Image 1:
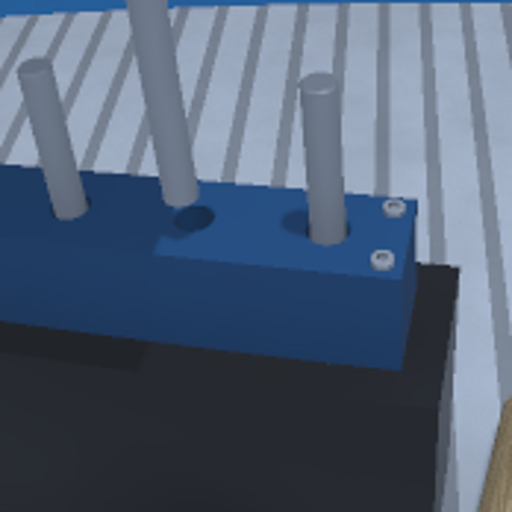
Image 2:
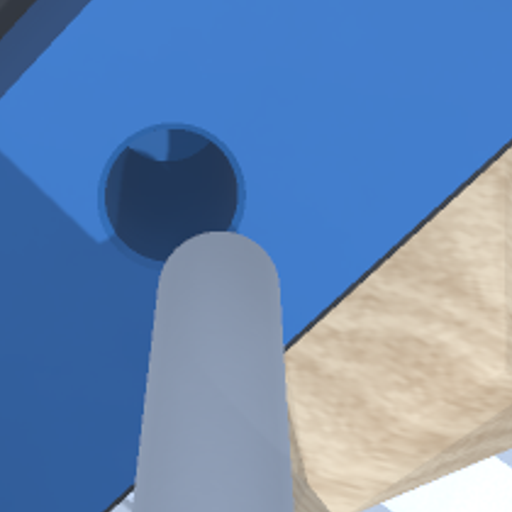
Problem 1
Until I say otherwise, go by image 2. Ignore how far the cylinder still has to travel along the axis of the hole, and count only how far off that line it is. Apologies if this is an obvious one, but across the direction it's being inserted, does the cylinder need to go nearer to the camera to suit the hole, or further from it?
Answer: nearer
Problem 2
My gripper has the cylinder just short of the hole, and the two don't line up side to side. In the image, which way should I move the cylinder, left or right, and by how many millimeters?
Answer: Left, 3 mm
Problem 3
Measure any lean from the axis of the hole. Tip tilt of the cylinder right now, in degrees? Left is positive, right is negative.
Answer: -2°
